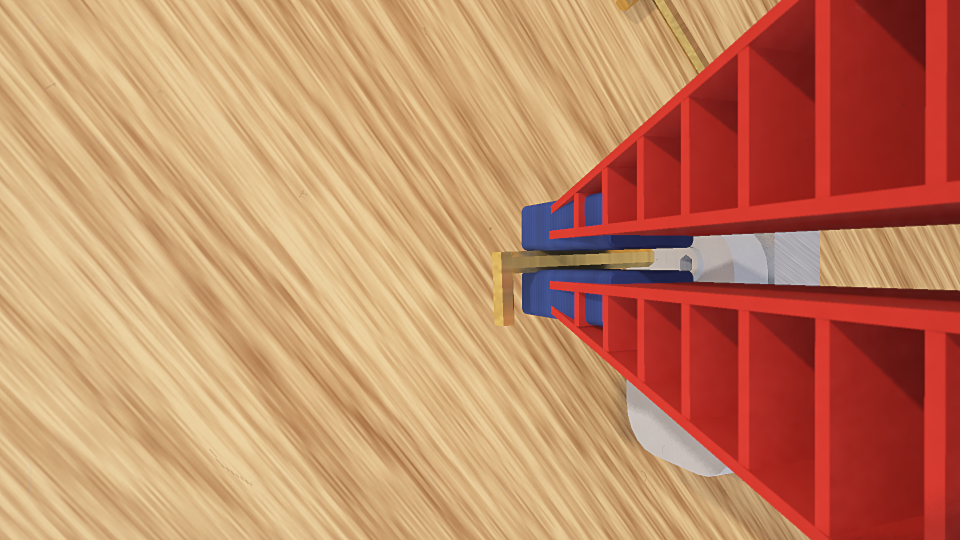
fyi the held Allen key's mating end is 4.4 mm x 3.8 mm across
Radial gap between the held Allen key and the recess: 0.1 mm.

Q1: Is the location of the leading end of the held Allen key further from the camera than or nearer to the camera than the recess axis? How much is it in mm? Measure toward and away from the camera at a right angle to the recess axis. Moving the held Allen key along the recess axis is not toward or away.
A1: Nearer, 4 mm
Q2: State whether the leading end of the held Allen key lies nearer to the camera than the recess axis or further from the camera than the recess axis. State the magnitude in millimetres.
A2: Nearer, 4 mm
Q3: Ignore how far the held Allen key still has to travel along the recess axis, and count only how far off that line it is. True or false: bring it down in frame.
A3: True
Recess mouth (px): (686, 264)
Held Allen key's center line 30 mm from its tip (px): (526, 261)
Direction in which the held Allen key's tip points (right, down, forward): [0.93, -0.04, 0.37]
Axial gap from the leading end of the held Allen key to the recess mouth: 13 mm
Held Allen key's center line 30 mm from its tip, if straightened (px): (526, 257)
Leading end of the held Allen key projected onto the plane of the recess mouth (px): (697, 256)
